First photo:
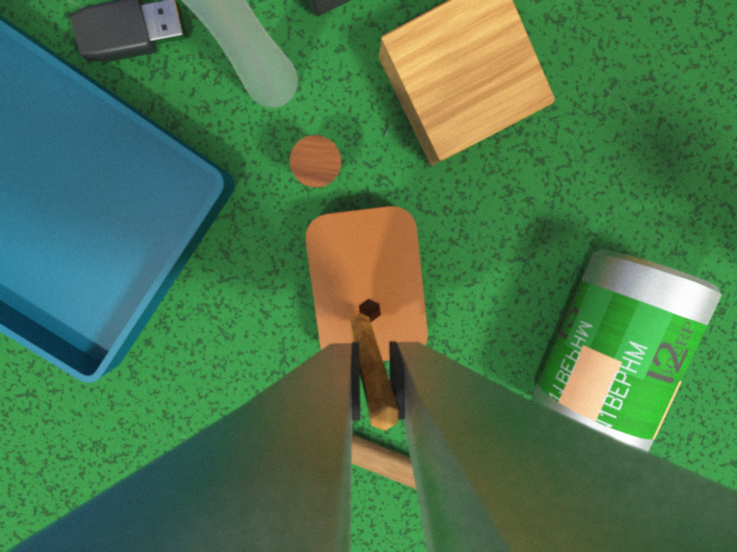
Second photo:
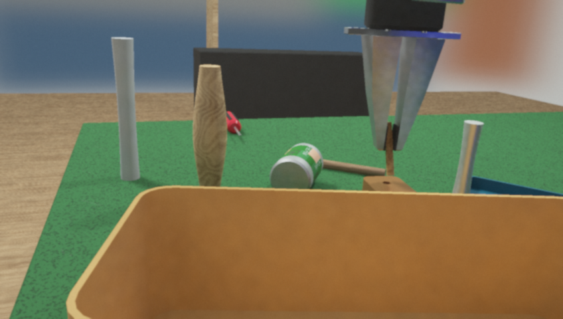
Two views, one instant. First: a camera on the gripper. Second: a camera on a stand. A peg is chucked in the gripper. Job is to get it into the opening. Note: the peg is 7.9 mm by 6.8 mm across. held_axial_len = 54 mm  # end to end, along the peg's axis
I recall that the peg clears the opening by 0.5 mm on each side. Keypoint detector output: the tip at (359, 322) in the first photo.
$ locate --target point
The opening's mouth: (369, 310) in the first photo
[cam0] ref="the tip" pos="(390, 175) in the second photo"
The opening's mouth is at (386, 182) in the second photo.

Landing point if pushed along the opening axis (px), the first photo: (359, 317)
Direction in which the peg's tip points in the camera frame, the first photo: [-0.13, -0.35, 0.93]
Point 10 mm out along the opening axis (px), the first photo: (370, 316)
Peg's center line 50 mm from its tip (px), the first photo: (382, 407)

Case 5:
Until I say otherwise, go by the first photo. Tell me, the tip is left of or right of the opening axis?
Left

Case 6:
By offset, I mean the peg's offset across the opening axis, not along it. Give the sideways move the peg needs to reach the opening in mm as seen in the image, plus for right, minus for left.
+3.8 mm
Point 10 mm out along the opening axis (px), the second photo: (387, 173)
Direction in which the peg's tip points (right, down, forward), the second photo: [0.08, 0.99, 0.10]
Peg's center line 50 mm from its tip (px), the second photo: (387, 126)

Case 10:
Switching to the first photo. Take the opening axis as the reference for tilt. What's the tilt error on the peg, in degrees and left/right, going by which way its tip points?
6° left

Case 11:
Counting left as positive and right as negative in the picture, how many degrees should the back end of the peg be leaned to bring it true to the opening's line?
6°

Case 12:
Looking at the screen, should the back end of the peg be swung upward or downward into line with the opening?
upward

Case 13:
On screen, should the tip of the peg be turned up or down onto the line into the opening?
down
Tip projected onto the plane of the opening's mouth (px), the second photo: (389, 181)

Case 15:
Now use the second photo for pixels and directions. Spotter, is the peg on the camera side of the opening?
No

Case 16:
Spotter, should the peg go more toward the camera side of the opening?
Yes
